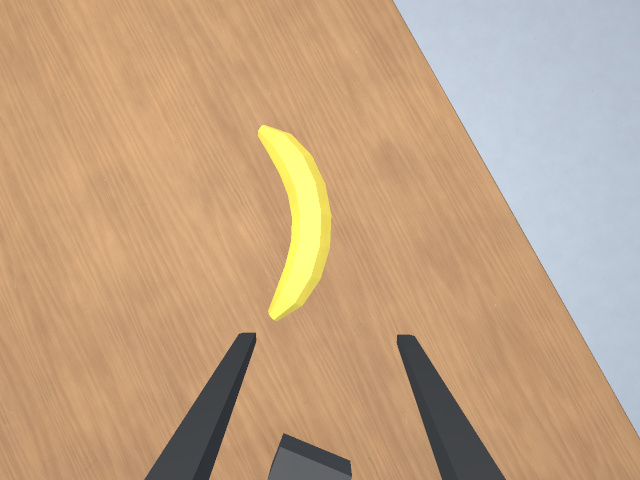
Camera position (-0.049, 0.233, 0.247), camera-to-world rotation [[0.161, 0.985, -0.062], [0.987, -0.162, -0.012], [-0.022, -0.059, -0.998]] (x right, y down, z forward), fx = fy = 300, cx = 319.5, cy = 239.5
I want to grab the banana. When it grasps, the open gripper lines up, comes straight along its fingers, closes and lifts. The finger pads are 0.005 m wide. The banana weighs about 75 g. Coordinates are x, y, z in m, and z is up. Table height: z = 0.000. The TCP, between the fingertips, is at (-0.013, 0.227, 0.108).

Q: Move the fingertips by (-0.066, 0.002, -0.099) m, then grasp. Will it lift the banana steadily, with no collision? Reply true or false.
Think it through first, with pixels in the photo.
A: Open fingertips: (276, 221) and (356, 221)
Their height above the table: 0.009 m
Way in: clear.
The fingers overlap it by 0.020 m from their tips.
Width at the pads: 0.030 m
Once gripped, the pads press on it head-on.
Weight: about 75 g
Center of mass: (300, 217)
The pads can hold that.
Answer: true

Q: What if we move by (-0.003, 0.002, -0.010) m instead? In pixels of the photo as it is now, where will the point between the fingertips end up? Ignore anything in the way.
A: (329, 326)

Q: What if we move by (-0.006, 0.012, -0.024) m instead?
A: (345, 310)

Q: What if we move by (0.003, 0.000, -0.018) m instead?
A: (327, 334)

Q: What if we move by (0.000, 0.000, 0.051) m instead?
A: (325, 385)
